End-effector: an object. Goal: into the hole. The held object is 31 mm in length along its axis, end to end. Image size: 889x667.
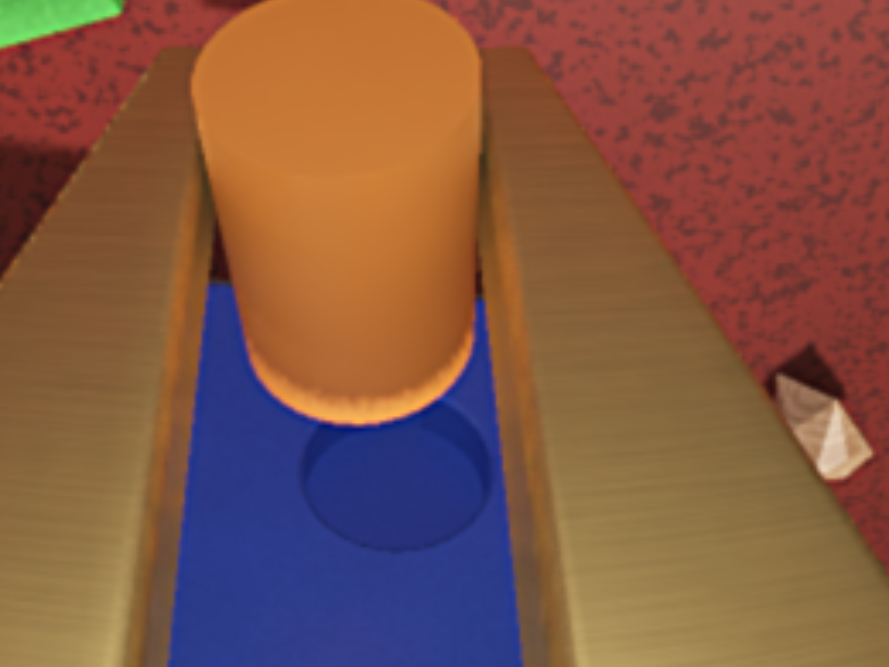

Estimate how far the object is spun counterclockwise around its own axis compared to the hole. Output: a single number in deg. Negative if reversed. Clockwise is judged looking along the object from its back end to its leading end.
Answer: 4
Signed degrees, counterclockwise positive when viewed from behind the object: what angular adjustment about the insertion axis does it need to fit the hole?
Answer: -4
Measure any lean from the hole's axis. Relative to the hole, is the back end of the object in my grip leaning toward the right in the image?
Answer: No
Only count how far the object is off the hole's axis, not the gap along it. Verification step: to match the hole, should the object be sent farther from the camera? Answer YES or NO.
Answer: YES
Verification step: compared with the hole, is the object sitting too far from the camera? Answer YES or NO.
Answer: NO
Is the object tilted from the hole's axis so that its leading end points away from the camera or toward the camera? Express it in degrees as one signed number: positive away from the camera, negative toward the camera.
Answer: 1
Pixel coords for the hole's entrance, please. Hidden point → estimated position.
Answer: (396, 464)
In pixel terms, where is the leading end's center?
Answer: (359, 327)
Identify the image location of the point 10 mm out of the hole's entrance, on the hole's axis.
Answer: (400, 419)
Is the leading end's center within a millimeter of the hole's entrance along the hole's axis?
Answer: No
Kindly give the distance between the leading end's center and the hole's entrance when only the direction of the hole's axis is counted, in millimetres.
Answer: 28
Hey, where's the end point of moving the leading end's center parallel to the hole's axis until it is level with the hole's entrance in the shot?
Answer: (357, 471)
